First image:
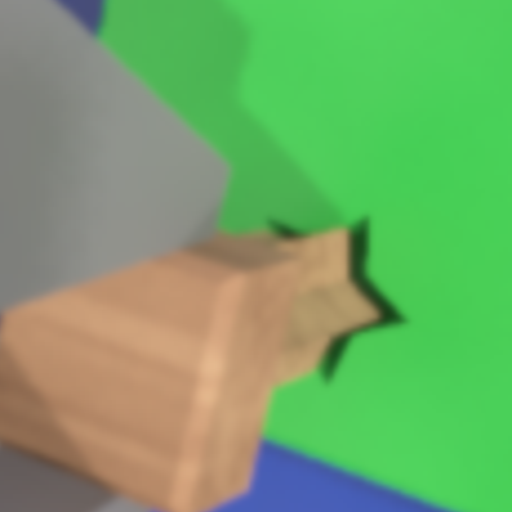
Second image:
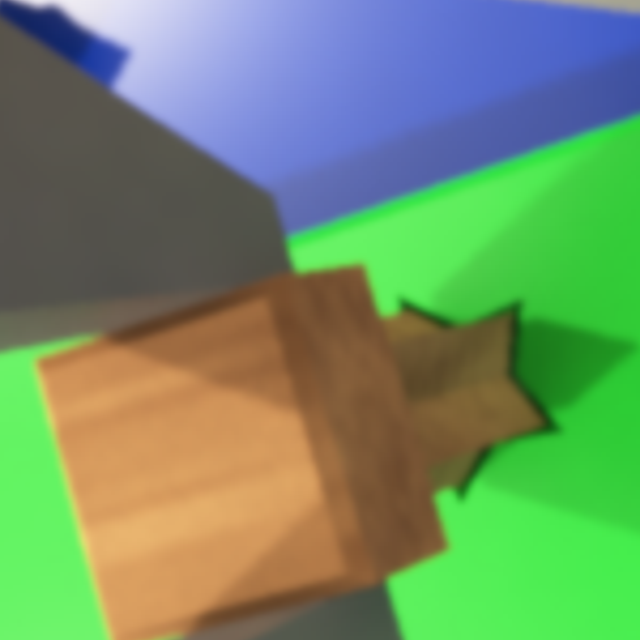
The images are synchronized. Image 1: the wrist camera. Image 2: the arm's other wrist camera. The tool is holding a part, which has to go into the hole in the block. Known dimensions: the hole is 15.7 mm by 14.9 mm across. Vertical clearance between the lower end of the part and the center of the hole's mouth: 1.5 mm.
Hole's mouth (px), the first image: (322, 292)
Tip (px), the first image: (309, 292)
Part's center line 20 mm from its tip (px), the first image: (212, 322)
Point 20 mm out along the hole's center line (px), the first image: (227, 322)
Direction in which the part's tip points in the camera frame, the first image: [0.45, 0.01, 0.89]
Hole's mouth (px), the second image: (459, 389)
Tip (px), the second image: (459, 389)
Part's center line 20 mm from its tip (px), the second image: (335, 426)
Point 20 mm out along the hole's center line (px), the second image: (337, 426)
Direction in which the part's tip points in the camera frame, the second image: [0.45, 0.01, 0.89]
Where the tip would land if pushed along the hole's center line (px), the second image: (467, 387)
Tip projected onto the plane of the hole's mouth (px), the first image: (315, 290)
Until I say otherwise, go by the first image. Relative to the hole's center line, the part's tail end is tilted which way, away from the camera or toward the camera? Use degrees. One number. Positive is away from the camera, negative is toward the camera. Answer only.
0
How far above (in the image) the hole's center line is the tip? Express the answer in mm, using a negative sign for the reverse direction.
0.3
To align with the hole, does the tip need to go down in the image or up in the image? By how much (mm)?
Down, 0.3 mm
